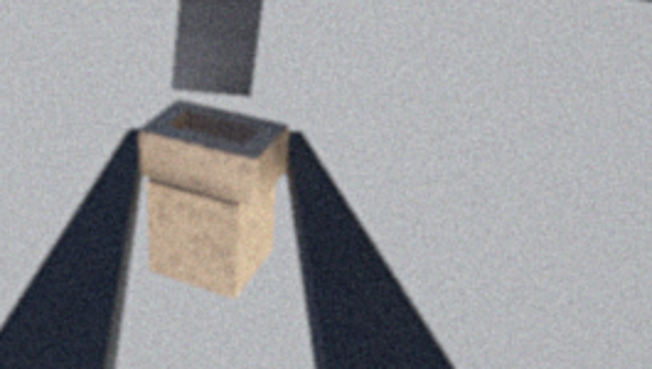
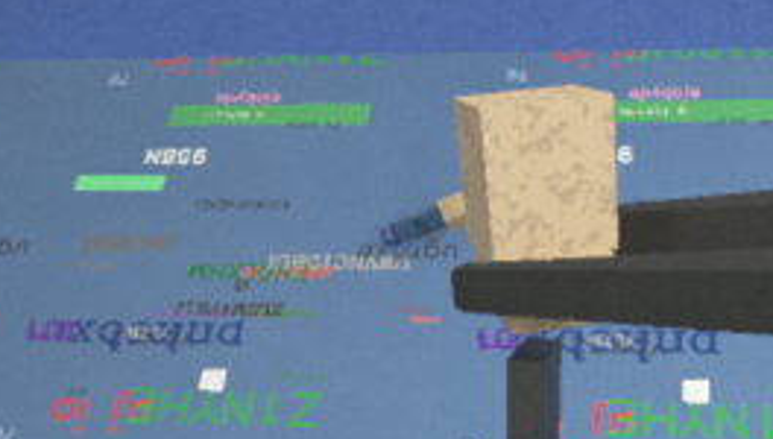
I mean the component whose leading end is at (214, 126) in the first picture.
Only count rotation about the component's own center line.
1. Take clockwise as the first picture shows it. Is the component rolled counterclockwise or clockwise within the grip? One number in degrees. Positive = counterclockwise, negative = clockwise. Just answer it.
-27

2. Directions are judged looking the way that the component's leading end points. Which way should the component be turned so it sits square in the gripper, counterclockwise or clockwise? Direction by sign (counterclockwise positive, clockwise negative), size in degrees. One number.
-27

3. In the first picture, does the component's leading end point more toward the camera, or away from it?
Toward

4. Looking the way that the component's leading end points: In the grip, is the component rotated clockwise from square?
No
